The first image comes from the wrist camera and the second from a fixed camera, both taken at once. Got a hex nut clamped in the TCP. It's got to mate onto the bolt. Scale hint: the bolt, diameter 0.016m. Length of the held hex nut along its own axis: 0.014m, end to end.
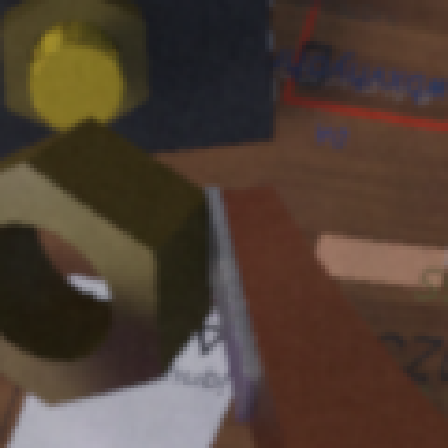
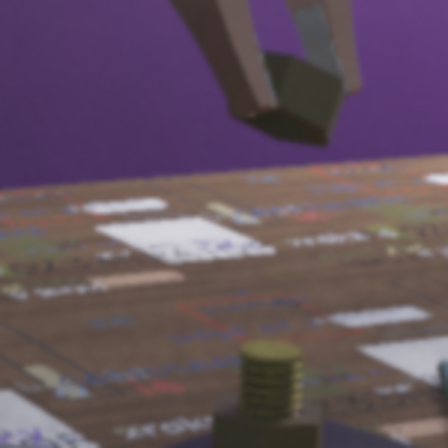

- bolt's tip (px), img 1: [78, 88]
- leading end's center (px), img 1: [102, 236]
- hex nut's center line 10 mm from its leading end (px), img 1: [55, 278]
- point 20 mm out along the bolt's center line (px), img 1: [82, 128]
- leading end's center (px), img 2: [276, 124]
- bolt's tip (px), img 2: [271, 349]
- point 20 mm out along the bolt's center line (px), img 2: [274, 269]
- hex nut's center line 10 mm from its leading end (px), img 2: [289, 87]
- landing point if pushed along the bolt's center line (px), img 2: [267, 349]
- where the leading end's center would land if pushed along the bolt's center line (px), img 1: [82, 91]
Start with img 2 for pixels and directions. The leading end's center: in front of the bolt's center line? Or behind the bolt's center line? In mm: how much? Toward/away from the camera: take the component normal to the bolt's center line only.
0.3 mm in front
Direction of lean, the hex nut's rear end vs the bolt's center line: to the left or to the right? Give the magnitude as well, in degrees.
16 deg right
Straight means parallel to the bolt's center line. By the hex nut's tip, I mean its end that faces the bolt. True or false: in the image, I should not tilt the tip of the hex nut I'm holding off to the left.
True
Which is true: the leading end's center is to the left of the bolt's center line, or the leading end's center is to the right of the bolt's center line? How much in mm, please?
0.8 mm left
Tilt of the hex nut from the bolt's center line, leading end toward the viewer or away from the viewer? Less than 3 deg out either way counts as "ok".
toward
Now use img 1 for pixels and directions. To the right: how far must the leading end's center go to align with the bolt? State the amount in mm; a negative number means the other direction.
-0.7
